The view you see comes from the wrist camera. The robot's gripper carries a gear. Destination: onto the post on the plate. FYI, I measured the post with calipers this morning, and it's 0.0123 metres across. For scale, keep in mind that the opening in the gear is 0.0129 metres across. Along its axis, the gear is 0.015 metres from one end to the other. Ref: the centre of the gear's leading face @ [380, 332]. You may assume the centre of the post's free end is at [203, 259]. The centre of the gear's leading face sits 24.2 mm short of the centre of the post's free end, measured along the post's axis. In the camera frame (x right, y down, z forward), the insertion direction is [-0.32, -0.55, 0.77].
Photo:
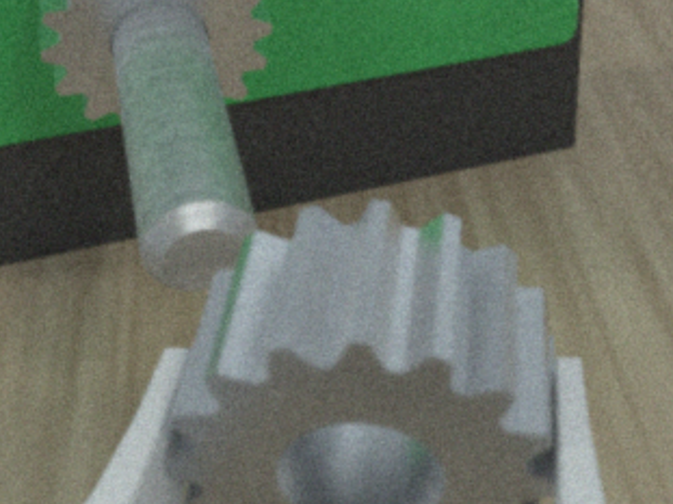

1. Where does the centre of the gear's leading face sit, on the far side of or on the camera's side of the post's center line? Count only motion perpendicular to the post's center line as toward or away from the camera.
Camera's side
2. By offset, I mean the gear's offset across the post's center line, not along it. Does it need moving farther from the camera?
Yes.
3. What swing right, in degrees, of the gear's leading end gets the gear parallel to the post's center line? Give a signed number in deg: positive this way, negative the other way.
-20
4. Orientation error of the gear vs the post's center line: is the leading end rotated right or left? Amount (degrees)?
Right, 20°
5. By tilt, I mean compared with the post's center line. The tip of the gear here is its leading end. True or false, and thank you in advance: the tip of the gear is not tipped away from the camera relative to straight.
False
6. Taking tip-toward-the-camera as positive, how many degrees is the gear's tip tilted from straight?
-2 degrees
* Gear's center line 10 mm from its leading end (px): [367, 426]
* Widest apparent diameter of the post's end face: 82 px
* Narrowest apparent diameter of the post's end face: 59 px
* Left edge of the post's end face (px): [163, 271]
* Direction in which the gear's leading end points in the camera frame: [0.03, -0.58, 0.82]
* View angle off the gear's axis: 47°
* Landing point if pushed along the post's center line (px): [321, 166]
